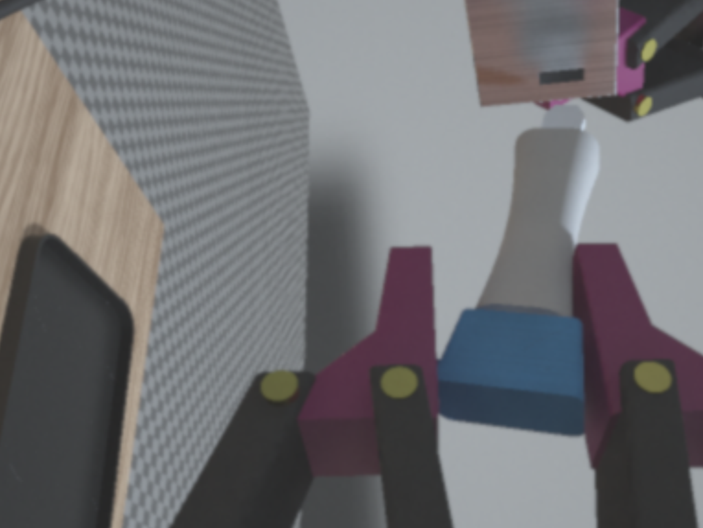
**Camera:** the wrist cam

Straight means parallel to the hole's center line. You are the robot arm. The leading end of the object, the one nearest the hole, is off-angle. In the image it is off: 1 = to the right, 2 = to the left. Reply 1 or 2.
1

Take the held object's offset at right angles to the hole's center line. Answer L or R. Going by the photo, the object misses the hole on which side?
R

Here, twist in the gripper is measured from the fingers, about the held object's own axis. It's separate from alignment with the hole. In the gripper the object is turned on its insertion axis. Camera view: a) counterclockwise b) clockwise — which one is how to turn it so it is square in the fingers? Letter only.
b

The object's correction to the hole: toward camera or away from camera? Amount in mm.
Toward camera, 3.4 mm.

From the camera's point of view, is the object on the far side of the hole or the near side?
The far side

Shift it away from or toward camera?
Toward
